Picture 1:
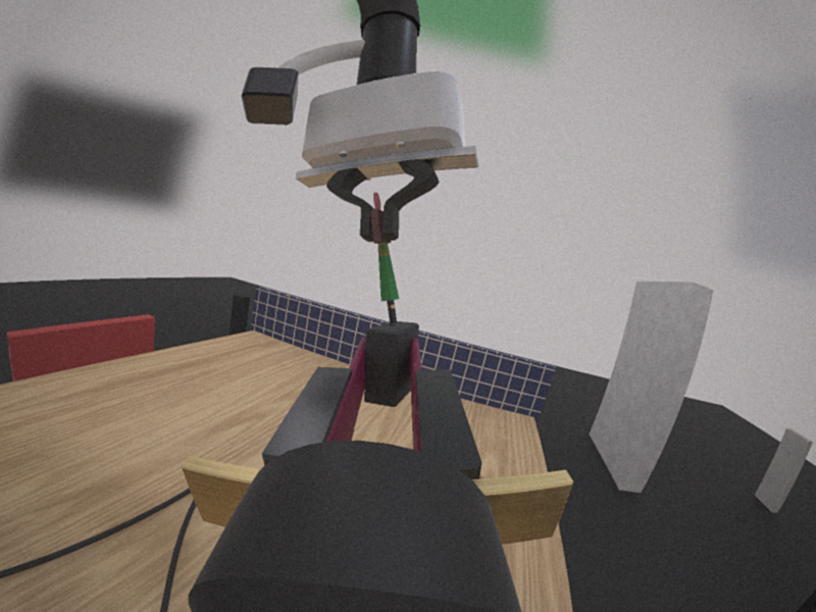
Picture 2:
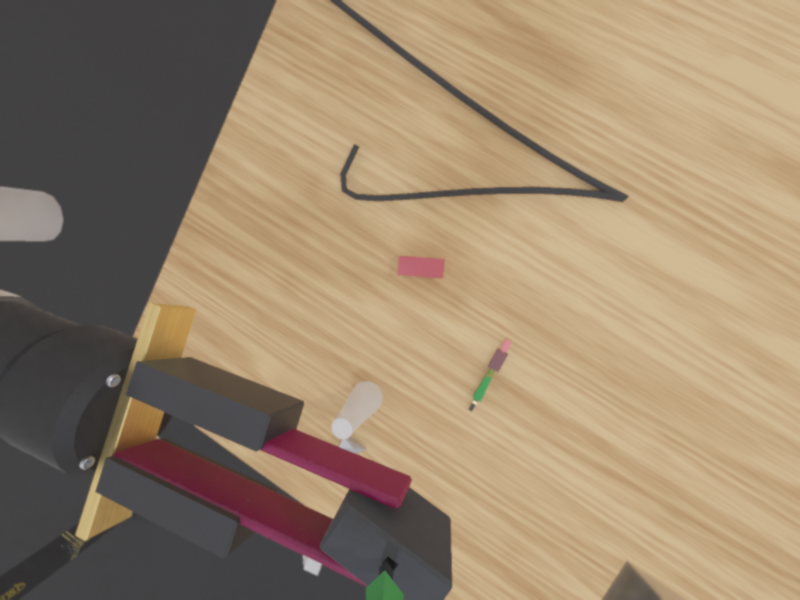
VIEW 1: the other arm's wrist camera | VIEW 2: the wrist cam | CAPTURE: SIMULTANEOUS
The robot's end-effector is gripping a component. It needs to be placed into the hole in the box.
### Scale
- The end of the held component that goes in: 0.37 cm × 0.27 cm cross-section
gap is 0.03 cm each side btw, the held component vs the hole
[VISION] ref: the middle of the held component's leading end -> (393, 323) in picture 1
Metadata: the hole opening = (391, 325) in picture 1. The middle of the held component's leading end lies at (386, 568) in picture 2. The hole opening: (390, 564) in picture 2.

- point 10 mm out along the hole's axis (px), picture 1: (392, 307)
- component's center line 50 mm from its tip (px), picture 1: (381, 235)
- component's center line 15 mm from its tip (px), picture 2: (384, 595)
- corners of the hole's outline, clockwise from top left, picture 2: (387, 556), (398, 564), (392, 572), (382, 564)
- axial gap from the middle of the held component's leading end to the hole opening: 1 mm
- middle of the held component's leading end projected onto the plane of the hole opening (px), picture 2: (386, 566)
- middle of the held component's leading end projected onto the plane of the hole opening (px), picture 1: (393, 325)
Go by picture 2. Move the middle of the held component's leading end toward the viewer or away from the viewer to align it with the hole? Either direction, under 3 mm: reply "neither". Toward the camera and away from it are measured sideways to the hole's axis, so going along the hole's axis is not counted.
neither
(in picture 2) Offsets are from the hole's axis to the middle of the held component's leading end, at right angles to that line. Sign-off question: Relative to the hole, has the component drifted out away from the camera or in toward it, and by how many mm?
Out away from the camera, 1 mm
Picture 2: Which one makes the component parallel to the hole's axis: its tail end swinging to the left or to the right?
left
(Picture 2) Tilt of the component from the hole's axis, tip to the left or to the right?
left
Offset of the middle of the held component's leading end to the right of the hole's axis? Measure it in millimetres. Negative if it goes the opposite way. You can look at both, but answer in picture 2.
-1
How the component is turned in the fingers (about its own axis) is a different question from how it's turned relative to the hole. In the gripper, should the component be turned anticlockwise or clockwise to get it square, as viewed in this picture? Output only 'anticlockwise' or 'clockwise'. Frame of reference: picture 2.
anticlockwise
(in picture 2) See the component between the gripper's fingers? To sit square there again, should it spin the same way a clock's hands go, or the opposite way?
It should spin the opposite way to a clock's hands, by 15°.
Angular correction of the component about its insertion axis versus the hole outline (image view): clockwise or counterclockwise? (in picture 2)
counterclockwise
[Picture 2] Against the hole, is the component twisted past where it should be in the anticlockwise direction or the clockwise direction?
clockwise
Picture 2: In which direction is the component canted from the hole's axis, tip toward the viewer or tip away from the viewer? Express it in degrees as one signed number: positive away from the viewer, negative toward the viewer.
+10
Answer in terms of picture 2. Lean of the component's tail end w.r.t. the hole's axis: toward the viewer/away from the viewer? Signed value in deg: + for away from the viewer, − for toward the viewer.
-10
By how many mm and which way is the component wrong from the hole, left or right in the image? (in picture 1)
1 mm right
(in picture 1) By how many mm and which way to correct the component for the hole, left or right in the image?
1 mm left
